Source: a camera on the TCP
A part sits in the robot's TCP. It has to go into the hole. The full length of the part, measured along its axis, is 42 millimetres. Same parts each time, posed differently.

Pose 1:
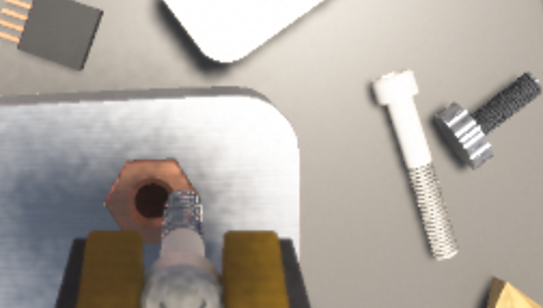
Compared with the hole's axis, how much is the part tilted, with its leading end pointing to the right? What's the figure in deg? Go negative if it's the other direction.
-2

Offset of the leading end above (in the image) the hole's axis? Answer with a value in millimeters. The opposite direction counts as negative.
2.6
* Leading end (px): (182, 206)

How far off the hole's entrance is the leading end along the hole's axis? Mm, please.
Can't tell exactly when looking along the axis: about 10 to 25 mm. A look from the side would help.

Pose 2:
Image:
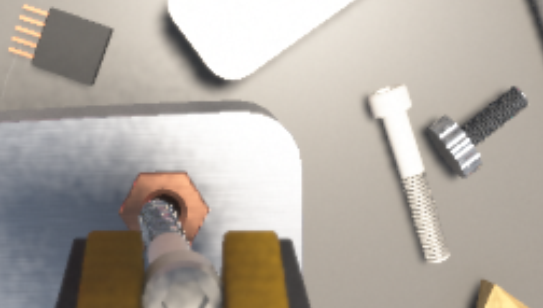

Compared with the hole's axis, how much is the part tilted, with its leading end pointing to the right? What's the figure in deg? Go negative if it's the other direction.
-7

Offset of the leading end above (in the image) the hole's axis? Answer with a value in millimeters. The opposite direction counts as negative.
4.6
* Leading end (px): (157, 216)

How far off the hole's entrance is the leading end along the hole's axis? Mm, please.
Can't tell exactly when looking along the axis: about 18 to 35 mm. A look from the side would help.

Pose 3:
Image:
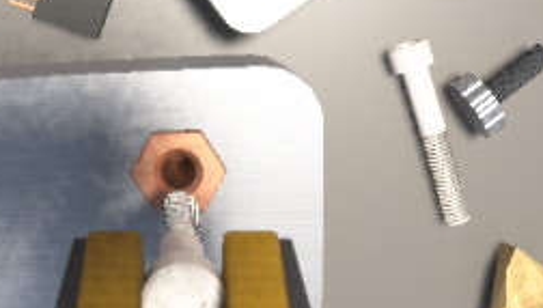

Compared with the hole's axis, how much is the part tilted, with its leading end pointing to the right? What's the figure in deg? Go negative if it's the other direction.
-1

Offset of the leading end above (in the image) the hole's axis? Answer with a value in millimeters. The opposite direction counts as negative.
-1.9
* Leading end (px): (179, 208)

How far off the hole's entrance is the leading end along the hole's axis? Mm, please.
Can't tell exactly when looking along the axis: about 11 to 27 mm. A look from the side would help.

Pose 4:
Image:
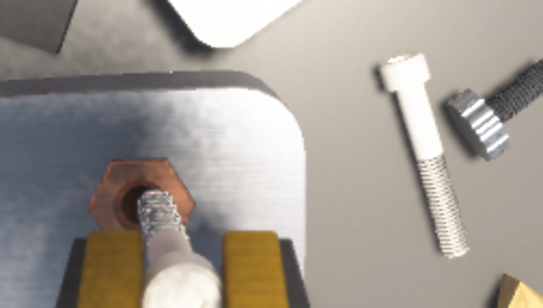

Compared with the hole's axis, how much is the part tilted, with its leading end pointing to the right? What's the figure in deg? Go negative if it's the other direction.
-6

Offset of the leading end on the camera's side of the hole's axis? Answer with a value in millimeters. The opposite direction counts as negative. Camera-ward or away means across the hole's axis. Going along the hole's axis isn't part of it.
0.8
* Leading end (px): (155, 206)
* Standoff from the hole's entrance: 0.8 mm

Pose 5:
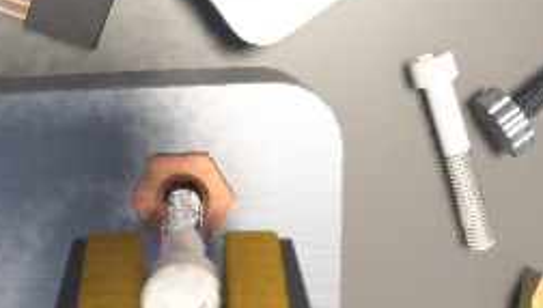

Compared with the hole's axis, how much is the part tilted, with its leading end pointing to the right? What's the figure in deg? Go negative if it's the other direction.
0

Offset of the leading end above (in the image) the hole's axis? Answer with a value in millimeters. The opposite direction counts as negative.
-0.1
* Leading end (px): (182, 206)

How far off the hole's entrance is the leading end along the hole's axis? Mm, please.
Can't tell exactly when looking along the axis: about 0 to 12 mm. A look from the side would help.

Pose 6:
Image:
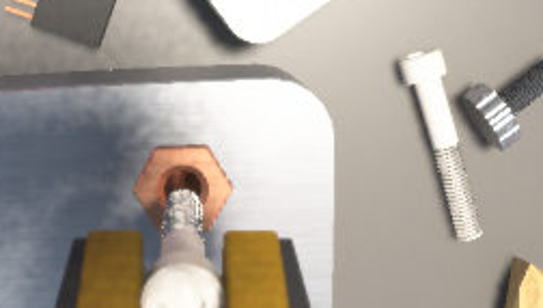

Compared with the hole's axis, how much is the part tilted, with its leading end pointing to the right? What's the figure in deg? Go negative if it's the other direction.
0

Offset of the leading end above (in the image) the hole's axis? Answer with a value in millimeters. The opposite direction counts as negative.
0.0
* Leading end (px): (182, 206)

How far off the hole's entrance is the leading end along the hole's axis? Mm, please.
Can't tell exactly when looking along the axis: about 5 to 20 mm. A look from the side would help.

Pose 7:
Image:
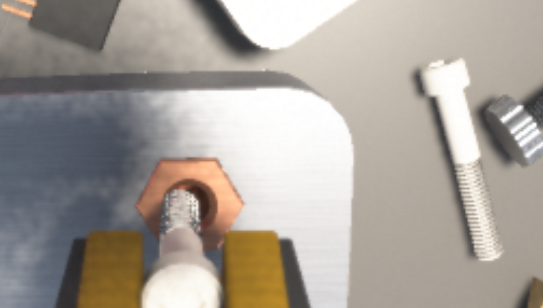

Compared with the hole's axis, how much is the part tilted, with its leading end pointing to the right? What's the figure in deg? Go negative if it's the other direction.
-1

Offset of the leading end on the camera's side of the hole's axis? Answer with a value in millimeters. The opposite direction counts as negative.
0.1
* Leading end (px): (179, 206)
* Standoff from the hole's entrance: 0.4 mm

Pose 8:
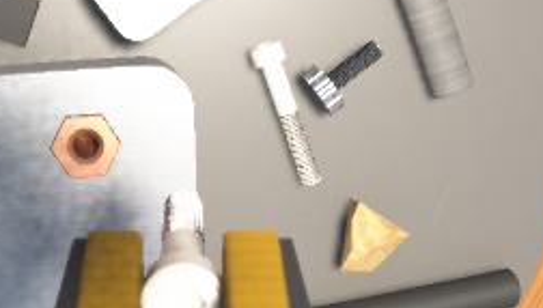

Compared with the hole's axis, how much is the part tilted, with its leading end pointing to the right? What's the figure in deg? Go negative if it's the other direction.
5

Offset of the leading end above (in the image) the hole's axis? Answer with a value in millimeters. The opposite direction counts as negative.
2.8
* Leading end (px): (182, 206)

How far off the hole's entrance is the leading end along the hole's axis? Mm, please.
Can't tell exactly when looking along the axis: about 59 to 80 mm. A look from the side would help.
